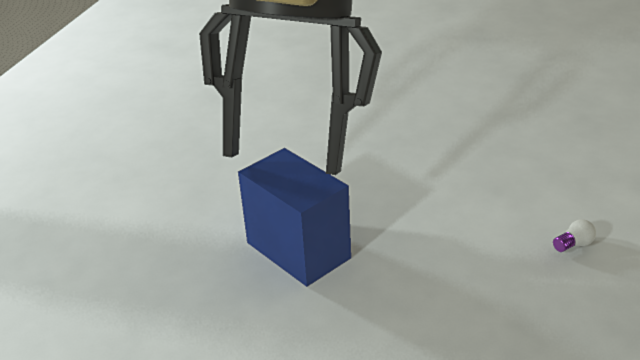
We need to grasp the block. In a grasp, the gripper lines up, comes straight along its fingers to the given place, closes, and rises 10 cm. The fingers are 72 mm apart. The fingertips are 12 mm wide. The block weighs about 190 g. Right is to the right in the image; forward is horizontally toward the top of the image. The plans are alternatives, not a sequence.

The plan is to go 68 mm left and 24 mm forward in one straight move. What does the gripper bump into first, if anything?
Nothing

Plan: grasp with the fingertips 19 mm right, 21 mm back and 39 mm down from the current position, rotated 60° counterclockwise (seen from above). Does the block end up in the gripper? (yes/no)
yes

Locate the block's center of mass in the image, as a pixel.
(295, 215)

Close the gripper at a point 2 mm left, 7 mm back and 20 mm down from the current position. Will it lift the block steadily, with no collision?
No.

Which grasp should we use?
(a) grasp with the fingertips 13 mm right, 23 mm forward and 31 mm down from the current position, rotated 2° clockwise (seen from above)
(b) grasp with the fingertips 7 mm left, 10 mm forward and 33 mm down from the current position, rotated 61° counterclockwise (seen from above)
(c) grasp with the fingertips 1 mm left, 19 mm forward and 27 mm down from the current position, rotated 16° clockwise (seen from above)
(b)

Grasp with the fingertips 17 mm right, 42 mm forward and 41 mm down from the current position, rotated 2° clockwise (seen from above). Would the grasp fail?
Yes

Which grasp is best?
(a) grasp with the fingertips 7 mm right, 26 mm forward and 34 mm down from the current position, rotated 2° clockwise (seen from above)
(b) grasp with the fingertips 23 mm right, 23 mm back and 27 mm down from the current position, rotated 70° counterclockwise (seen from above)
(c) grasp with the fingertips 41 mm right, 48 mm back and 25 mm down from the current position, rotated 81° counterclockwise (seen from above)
(b)

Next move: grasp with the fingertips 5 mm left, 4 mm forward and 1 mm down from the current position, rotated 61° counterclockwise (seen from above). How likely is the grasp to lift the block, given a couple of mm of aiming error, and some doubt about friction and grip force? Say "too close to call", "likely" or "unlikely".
unlikely

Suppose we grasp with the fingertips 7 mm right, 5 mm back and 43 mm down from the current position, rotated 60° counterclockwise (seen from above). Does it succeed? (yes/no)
yes

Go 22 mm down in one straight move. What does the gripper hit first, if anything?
The block

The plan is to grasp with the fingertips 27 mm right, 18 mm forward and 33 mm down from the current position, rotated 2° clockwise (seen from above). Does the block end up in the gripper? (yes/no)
no
